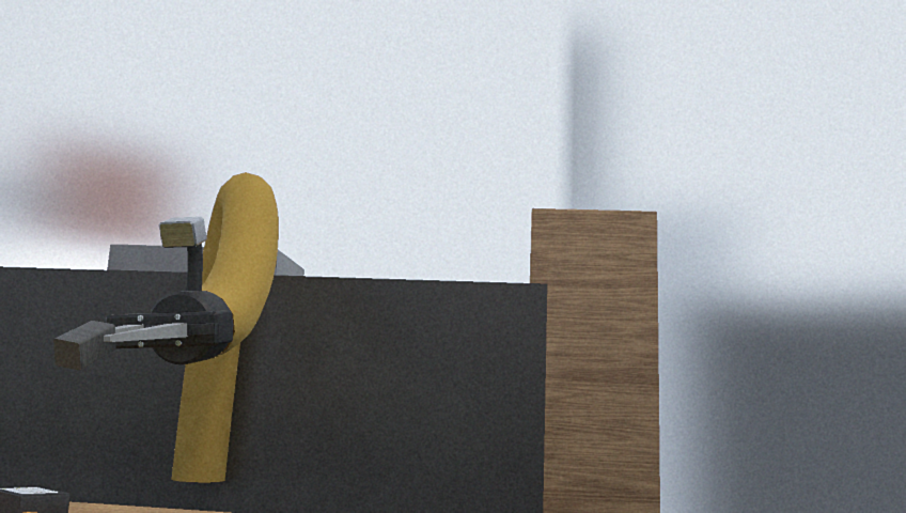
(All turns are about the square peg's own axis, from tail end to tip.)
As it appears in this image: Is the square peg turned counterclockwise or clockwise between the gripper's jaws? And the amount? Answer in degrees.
10° clockwise

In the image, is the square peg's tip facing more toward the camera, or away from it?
Toward

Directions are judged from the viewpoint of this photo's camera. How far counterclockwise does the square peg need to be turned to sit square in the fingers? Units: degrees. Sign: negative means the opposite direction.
10
